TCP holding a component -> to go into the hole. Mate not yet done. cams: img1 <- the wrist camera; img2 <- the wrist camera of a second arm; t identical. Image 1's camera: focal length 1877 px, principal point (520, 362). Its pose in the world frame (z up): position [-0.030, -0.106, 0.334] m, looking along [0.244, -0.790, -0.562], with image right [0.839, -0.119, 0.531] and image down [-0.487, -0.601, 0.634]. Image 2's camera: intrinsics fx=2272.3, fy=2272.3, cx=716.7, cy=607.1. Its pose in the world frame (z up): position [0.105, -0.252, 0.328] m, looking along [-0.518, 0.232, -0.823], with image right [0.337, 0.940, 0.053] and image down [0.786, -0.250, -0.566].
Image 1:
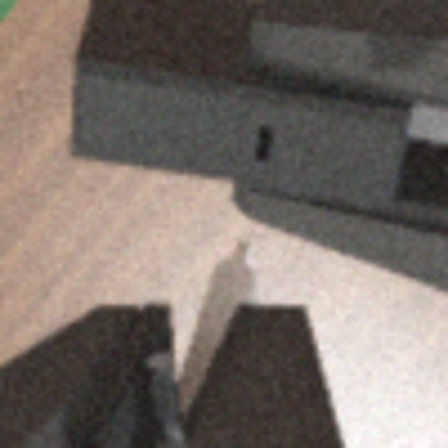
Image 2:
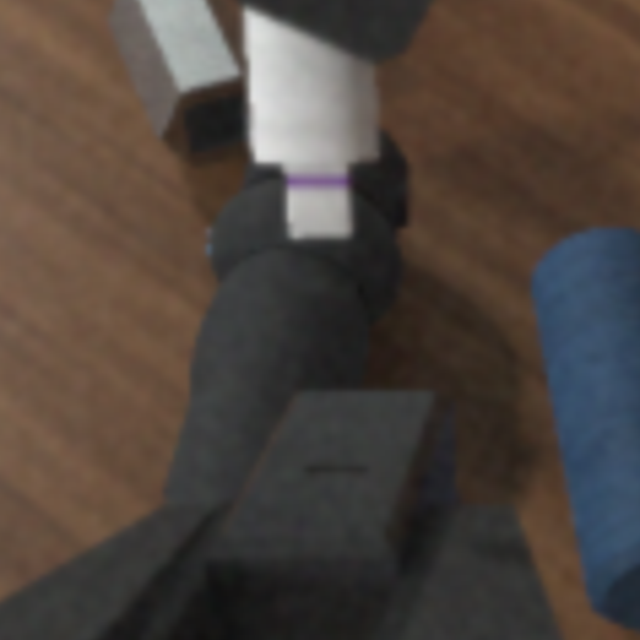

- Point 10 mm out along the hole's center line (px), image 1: (254, 208)
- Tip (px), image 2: (320, 235)
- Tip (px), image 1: (247, 255)
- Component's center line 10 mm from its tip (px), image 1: (225, 327)
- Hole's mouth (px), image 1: (264, 144)
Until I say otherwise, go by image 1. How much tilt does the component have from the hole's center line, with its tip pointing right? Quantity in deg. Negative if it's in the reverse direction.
5
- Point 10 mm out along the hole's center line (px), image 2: (327, 331)
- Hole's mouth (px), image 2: (336, 468)
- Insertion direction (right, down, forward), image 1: [0.00, -0.70, 0.71]
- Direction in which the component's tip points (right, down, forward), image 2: [0.00, 0.95, 0.31]
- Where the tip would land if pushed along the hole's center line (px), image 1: (264, 144)
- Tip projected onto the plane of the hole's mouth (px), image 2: (337, 469)
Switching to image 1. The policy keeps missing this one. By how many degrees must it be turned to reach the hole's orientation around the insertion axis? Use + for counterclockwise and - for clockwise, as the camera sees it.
-11°
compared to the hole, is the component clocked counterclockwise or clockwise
counterclockwise
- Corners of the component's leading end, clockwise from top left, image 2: (289, 234), (351, 233), (351, 235), (289, 237)
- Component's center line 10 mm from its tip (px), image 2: (312, 84)
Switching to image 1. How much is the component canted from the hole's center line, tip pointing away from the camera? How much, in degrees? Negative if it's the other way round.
0
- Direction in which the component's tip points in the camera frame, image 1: [0.09, -0.69, 0.72]
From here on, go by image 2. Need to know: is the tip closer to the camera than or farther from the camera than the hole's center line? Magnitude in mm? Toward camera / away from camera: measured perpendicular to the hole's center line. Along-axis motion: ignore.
0 mm
